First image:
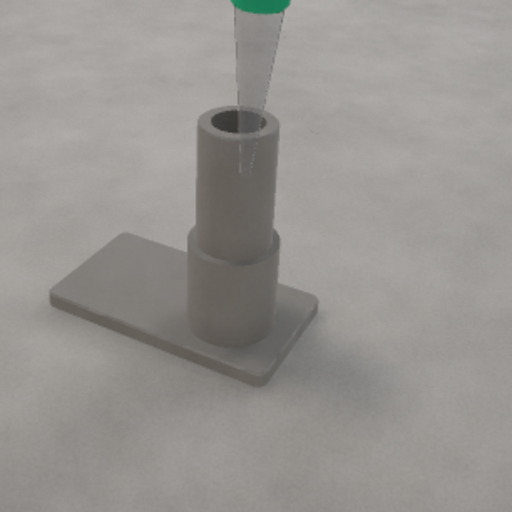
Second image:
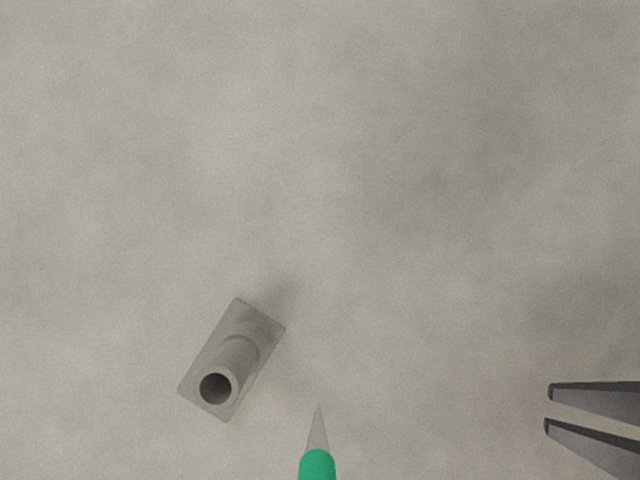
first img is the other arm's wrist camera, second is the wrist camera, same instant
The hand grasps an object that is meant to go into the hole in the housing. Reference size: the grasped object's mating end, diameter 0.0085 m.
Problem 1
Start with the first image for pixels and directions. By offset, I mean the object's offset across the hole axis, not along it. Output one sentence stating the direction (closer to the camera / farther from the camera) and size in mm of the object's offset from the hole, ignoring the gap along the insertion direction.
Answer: The object is 41.6 mm closer to the camera.
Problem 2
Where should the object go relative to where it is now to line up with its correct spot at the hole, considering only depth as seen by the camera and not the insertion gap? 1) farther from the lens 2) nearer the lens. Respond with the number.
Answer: 1
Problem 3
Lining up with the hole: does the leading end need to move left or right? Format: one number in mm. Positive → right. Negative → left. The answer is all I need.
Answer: -1.8
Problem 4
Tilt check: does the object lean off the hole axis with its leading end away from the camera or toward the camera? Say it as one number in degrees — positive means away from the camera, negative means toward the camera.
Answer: 0
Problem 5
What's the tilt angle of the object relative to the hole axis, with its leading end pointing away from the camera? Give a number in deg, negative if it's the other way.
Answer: 0
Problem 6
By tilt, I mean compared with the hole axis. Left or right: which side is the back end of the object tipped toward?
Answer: Right
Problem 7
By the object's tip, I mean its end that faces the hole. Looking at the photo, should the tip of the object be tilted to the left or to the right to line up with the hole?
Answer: To the right.
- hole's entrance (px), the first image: [238, 121]
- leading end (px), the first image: [245, 174]
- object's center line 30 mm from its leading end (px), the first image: [258, 14]
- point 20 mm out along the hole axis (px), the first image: [241, 39]
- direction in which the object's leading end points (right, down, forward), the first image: [-0.08, 0.90, 0.42]
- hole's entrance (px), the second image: [215, 388]
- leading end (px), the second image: [318, 406]
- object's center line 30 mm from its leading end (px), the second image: [317, 461]
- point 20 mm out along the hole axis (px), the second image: [195, 418]
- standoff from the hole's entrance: 8.3 mm
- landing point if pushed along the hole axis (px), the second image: [318, 394]
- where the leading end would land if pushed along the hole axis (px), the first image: [243, 214]
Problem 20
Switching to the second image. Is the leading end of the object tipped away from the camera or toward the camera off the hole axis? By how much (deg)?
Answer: away, 2°
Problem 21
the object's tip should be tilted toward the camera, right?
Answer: yes
